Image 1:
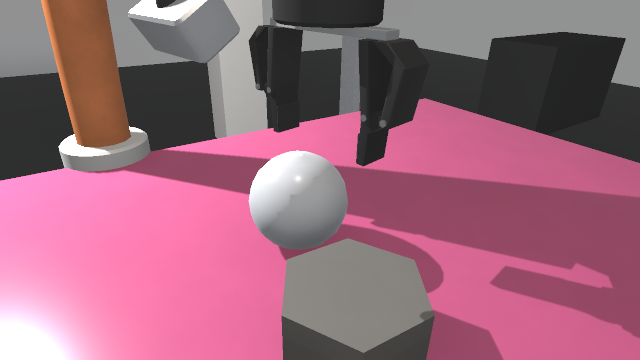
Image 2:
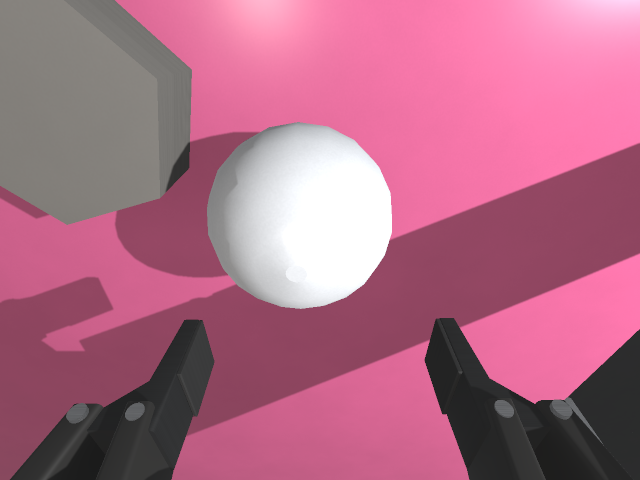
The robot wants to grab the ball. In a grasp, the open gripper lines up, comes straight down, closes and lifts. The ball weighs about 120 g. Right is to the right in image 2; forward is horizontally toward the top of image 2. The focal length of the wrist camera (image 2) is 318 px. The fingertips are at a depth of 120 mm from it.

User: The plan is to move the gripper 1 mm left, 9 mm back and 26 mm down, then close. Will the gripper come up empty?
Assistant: Yes

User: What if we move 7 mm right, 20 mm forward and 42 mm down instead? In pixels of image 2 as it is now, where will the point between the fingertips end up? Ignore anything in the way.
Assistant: [334, 237]

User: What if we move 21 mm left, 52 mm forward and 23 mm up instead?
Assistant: [226, 270]

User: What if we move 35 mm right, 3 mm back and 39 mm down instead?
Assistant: [392, 280]

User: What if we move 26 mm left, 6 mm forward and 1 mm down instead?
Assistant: [248, 327]

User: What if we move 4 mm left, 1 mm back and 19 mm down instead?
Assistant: [309, 305]

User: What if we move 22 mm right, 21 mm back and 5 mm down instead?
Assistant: [371, 363]
